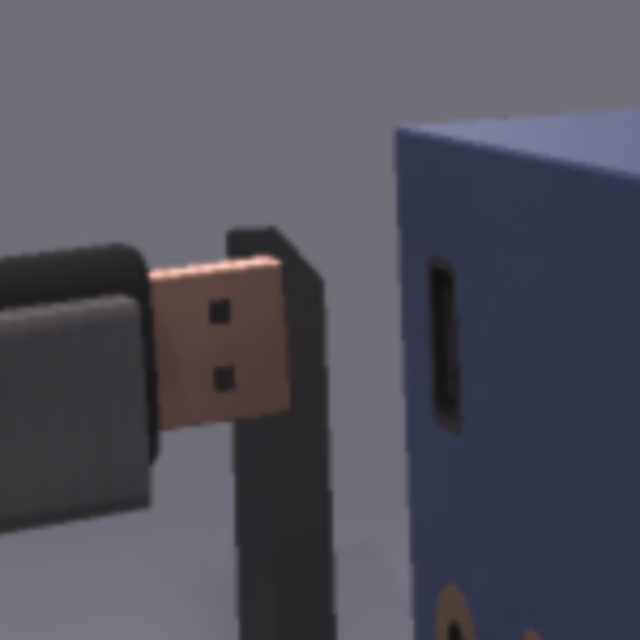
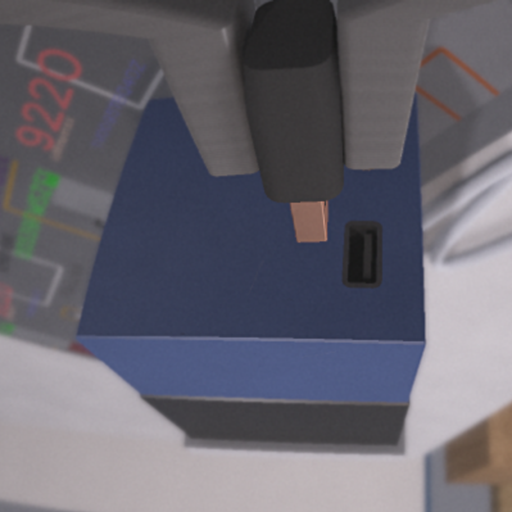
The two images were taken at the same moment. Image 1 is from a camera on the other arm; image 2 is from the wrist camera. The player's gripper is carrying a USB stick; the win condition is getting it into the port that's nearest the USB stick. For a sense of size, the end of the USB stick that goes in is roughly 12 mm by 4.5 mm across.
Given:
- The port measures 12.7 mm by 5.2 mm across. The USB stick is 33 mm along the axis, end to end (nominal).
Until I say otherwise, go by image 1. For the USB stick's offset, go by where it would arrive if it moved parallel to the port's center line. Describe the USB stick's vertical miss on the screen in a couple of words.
Too far up

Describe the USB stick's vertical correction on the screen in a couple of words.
Move it down

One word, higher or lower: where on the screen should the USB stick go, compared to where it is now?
lower

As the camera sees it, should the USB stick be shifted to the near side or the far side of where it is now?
the far side

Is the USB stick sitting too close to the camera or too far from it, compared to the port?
Too close
